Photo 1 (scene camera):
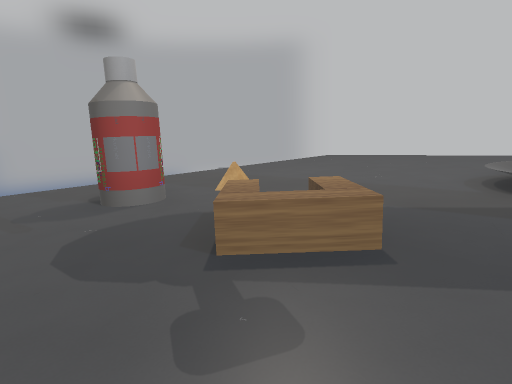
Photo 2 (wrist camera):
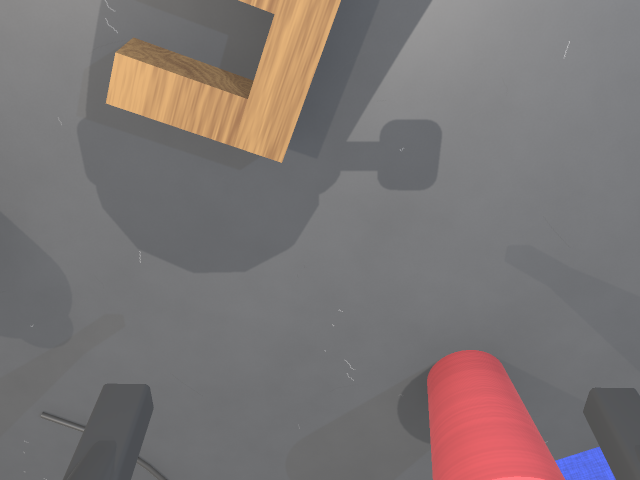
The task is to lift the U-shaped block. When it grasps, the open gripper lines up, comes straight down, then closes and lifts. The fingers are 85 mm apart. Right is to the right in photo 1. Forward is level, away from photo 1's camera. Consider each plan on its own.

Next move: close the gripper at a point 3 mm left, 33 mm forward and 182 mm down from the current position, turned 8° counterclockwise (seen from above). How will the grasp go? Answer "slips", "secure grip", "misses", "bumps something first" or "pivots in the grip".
bumps something first

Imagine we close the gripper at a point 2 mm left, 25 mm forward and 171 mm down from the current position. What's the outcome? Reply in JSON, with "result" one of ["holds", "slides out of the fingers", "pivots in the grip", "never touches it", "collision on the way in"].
{"result": "collision on the way in"}

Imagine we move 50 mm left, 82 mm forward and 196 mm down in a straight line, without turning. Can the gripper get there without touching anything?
No

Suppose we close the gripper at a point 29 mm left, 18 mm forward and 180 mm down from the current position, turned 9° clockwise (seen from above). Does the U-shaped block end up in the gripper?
No.

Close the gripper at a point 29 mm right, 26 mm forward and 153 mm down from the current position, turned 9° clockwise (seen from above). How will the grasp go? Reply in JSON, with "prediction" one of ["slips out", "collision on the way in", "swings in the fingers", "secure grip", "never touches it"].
{"prediction": "never touches it"}

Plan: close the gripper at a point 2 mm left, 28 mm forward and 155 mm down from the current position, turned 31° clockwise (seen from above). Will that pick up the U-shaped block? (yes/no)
no

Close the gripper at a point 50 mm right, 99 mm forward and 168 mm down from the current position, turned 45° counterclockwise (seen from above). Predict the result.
A finger catches its edge, and pushes it aside.

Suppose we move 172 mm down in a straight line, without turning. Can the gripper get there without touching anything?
No

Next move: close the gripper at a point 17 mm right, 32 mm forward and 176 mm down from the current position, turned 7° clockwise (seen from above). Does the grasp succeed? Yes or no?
Yes
